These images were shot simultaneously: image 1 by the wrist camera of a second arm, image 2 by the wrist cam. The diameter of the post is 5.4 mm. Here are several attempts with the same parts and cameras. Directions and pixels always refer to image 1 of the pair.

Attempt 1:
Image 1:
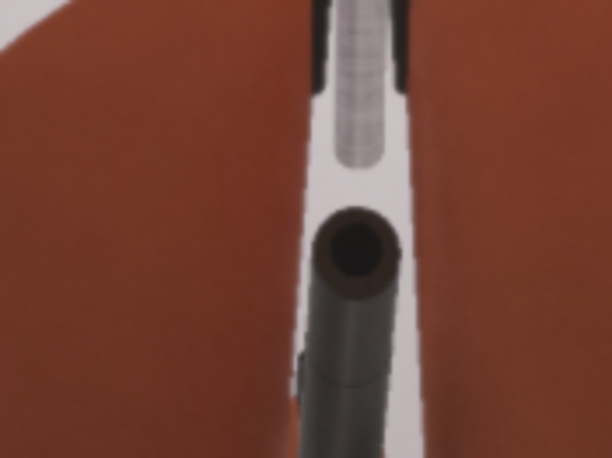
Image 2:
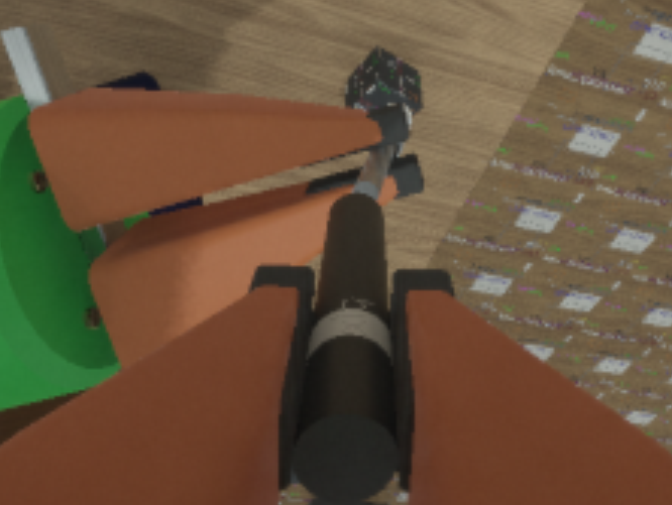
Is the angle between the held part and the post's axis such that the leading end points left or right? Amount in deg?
3° right

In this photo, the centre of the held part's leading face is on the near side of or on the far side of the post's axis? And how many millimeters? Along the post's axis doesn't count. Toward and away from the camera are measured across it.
0.0 mm

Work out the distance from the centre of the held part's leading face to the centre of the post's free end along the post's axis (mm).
11.9

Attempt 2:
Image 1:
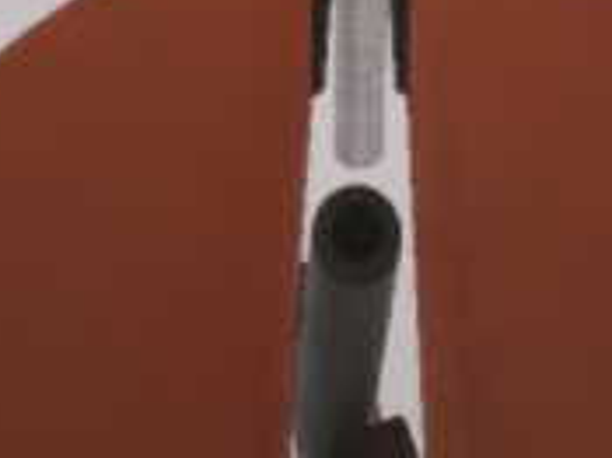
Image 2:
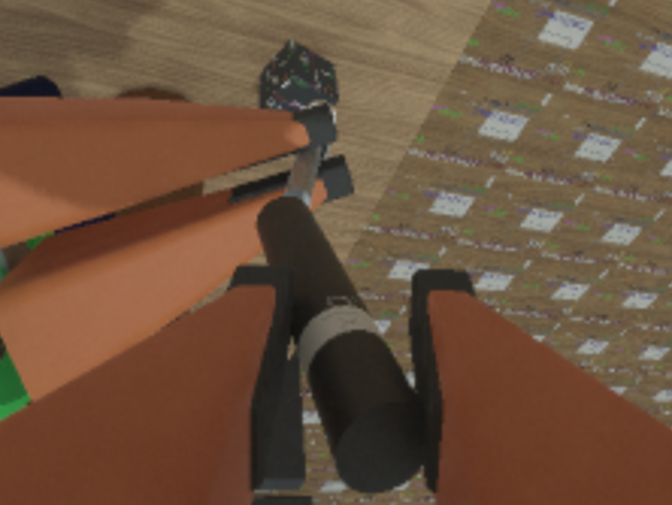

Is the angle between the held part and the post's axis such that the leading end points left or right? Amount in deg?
4° right

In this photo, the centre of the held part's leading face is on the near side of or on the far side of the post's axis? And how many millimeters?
1.3 mm to the near side

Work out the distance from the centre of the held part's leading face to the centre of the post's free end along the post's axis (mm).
8.5

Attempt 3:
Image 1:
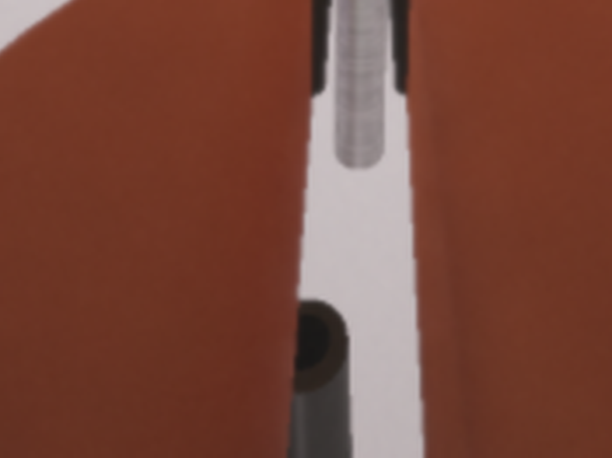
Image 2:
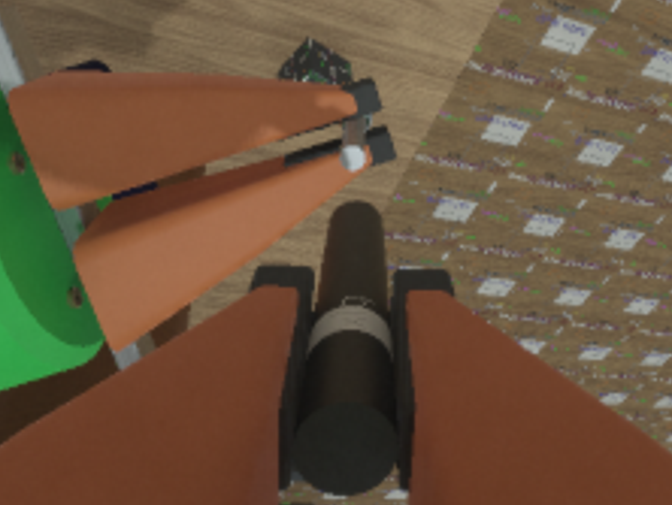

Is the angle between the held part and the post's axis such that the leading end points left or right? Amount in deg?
2° left

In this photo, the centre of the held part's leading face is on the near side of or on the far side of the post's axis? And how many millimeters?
0.3 mm to the near side

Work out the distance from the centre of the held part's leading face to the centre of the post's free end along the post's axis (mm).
22.8

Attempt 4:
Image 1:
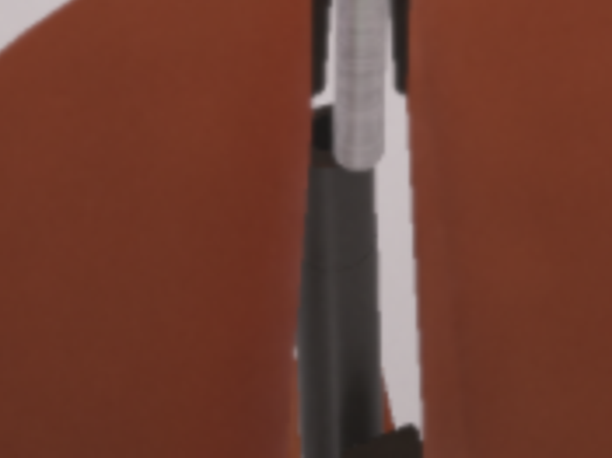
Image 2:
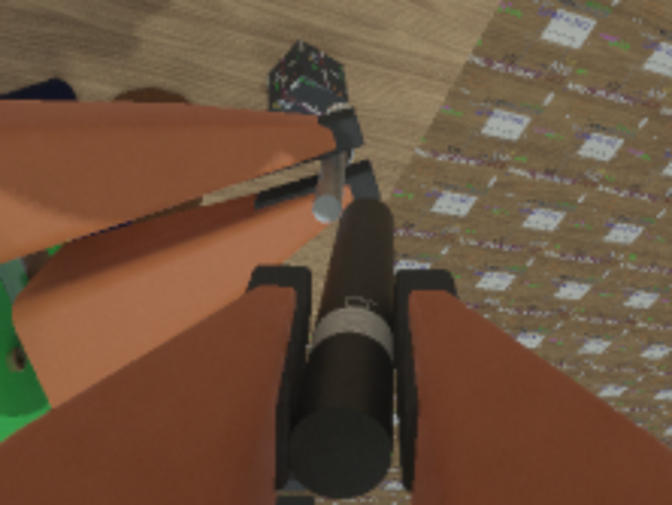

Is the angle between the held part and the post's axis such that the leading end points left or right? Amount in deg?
2° left

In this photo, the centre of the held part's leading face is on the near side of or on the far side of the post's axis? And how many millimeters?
6.8 mm to the far side

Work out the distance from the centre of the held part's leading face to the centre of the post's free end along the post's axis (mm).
3.7

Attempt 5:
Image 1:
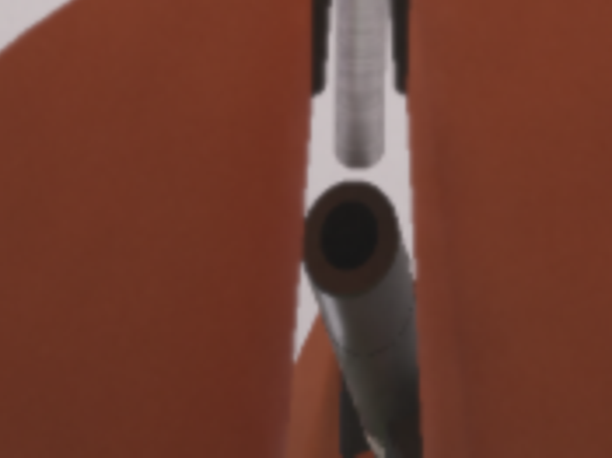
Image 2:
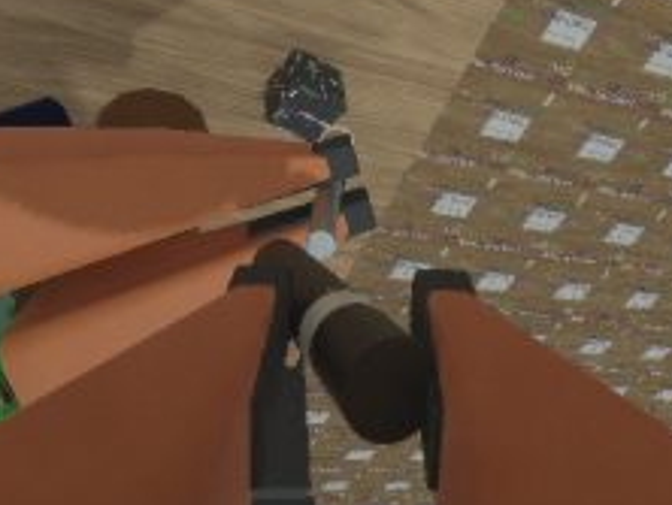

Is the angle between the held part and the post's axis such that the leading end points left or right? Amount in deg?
9° left

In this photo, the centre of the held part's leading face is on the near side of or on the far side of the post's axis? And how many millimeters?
7.7 mm to the near side

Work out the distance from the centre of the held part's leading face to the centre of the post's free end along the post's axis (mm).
2.3
